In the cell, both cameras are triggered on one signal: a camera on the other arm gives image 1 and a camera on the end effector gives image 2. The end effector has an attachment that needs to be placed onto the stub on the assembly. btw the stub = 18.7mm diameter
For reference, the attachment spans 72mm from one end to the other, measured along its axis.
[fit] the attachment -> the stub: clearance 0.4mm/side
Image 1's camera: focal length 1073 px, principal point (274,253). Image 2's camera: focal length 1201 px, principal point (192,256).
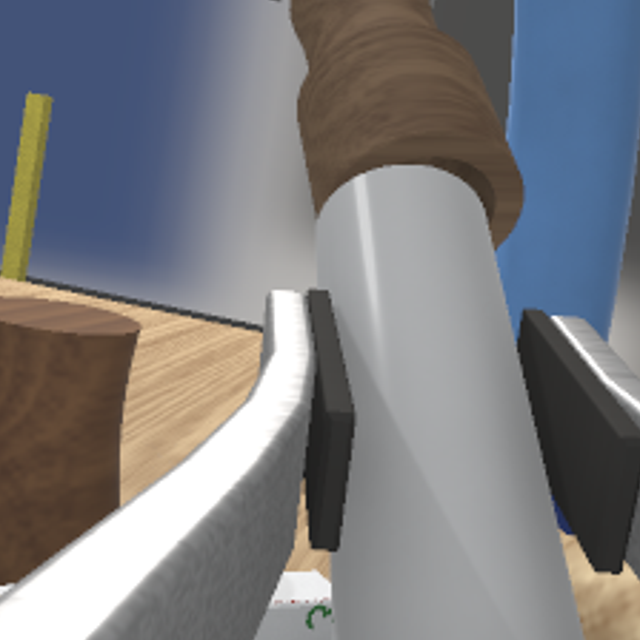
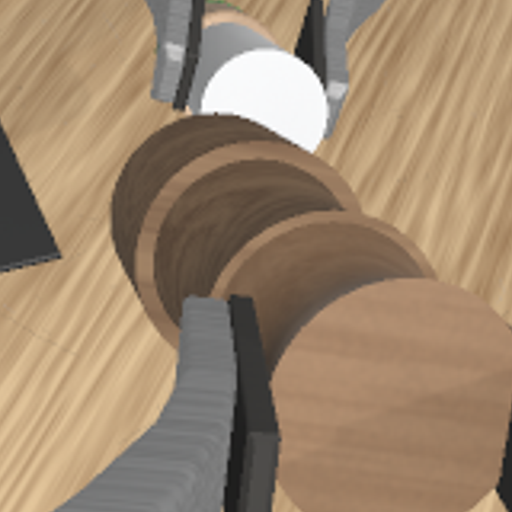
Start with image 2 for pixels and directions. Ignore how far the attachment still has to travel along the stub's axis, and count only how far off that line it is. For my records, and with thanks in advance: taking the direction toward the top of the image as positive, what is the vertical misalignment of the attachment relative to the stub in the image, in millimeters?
-10.7 mm
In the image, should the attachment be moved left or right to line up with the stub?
Right
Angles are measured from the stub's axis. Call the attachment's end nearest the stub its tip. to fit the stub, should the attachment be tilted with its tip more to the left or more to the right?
right
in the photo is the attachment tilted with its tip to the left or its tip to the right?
left
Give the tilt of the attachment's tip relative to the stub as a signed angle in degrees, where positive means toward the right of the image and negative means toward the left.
-6.3°
